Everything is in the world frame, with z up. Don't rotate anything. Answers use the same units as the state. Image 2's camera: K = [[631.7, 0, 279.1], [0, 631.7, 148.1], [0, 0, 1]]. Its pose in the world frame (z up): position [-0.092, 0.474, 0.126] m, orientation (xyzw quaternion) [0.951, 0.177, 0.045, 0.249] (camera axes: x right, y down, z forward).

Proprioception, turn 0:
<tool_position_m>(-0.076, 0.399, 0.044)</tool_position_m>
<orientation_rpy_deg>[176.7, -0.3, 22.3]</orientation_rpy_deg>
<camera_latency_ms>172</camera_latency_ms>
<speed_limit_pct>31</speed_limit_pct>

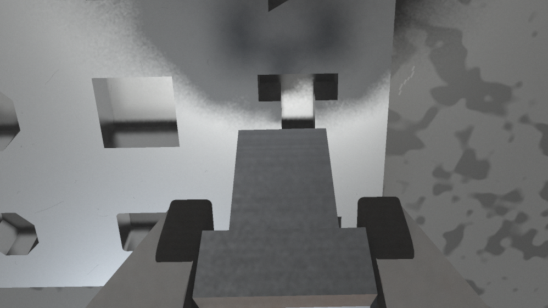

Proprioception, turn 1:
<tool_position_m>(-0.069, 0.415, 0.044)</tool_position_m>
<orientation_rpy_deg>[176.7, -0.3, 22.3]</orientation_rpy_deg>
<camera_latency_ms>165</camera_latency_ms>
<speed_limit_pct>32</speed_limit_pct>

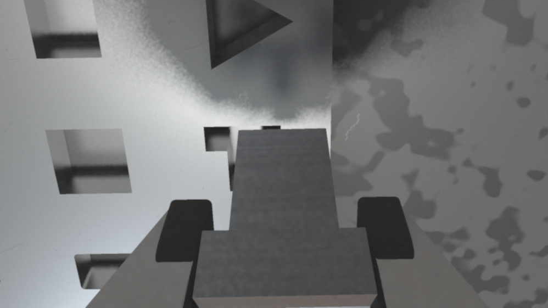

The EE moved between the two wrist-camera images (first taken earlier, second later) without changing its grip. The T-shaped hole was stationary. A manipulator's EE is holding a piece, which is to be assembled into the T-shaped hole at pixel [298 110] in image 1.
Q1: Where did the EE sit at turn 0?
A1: (-0.076, 0.399, 0.044)
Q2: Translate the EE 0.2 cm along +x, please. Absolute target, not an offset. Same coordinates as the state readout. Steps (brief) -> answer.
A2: Now at (-0.069, 0.415, 0.044)
Move by (0.002, 0.000, 0.000)
x: -0.069 + 0.002 = -0.067
y: 0.415 + 0.000 = 0.415
z: 0.044 + 0.000 = 0.044
So: (-0.067, 0.415, 0.044)
